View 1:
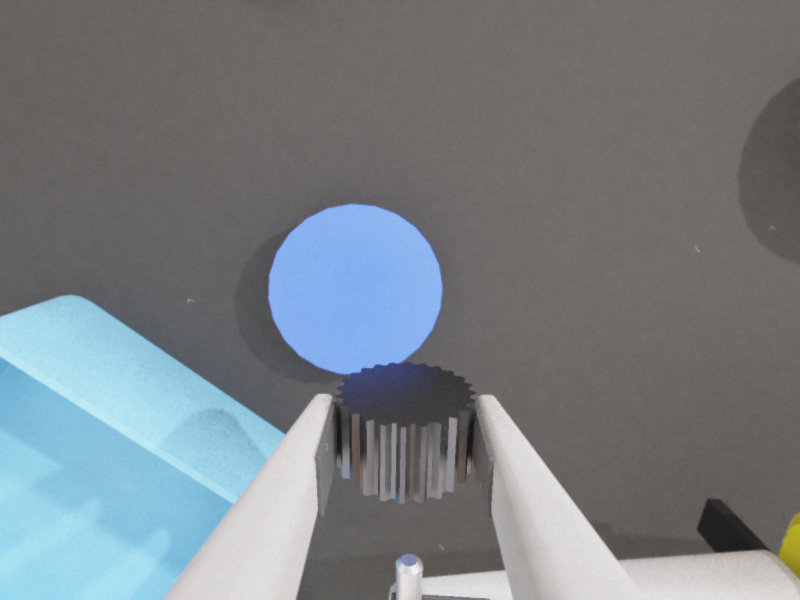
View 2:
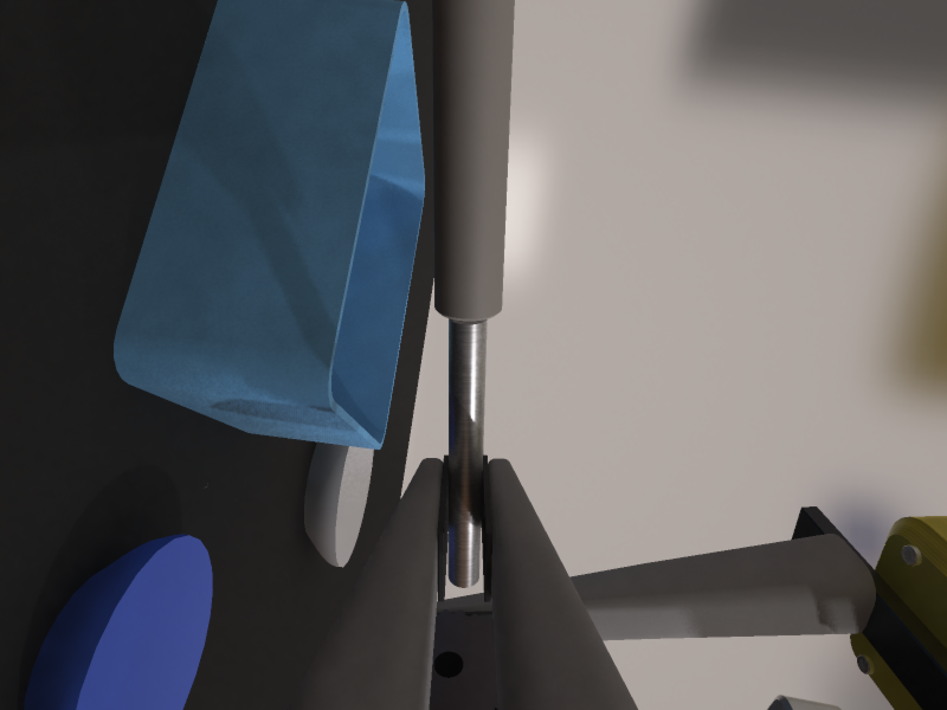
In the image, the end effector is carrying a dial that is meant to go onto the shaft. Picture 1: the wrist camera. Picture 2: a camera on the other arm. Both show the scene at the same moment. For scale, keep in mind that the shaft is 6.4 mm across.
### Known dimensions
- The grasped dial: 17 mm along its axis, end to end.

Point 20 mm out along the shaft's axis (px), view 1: (409, 489)
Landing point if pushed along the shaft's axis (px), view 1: (403, 550)
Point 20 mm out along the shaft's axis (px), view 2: (462, 649)
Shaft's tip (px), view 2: (463, 580)
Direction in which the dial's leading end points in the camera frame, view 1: [-0.01, 0.96, 0.28]
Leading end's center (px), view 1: (404, 458)
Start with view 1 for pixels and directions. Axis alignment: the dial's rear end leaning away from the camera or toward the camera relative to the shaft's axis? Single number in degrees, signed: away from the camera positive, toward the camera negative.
0
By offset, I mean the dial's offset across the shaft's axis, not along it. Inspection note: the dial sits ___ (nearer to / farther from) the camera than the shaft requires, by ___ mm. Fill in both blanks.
Farther from, 3.0 mm
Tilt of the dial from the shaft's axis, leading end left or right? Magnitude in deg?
1° left
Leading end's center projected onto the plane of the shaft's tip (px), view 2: (448, 576)
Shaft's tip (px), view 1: (409, 560)
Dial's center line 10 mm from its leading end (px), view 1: (405, 419)
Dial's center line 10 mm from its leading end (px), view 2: (448, 695)
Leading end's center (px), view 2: (448, 664)
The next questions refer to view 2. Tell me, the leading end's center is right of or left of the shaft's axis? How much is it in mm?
3.1 mm left
